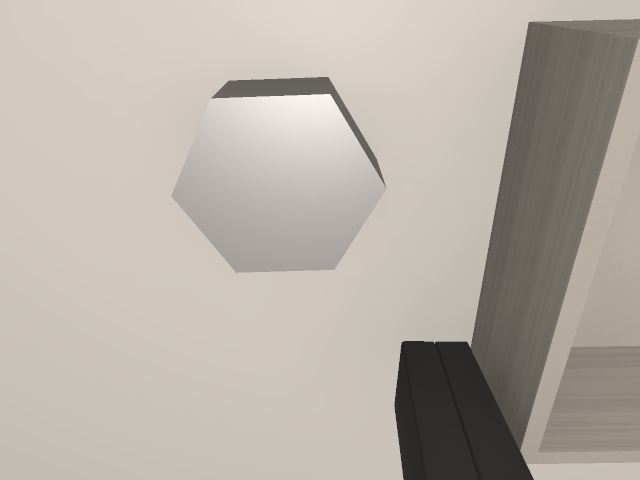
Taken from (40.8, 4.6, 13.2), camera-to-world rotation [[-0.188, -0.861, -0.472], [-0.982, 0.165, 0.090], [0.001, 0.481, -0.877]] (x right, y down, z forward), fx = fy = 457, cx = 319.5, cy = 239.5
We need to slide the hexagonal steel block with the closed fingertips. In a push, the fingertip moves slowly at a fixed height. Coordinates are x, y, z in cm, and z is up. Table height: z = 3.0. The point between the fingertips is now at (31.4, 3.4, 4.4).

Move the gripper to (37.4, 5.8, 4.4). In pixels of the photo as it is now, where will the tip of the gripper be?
(289, 184)

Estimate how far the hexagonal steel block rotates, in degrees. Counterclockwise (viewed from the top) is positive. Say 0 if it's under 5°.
0

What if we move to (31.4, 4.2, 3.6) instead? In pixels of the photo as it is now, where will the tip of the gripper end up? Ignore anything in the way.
(394, 360)

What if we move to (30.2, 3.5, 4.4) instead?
(427, 409)

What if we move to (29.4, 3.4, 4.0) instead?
(432, 416)
